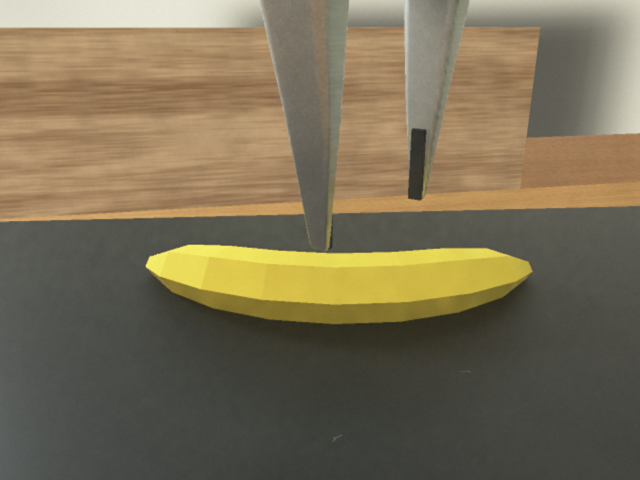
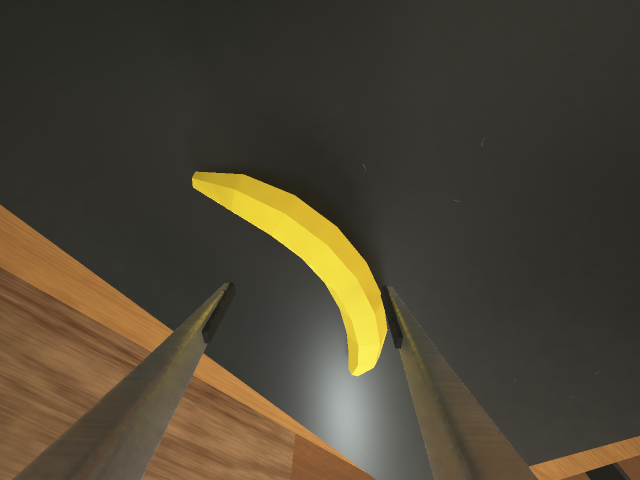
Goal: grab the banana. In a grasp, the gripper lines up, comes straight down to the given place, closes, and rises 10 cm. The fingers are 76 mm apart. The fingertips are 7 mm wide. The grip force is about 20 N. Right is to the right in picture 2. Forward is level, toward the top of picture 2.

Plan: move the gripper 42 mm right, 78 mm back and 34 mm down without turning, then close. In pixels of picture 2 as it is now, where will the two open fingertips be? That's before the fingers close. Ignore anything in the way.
[318, 344] and [417, 347]

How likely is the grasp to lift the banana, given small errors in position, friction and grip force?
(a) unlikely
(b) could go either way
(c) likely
c
